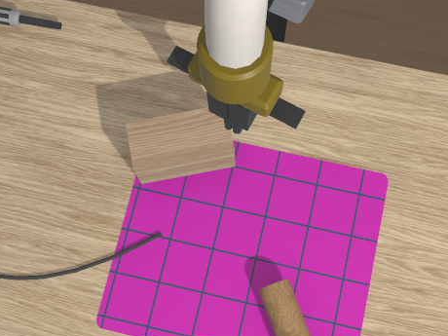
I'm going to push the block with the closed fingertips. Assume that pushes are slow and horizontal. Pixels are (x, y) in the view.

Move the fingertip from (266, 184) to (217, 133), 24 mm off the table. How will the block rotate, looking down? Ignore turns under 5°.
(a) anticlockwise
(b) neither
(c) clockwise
a
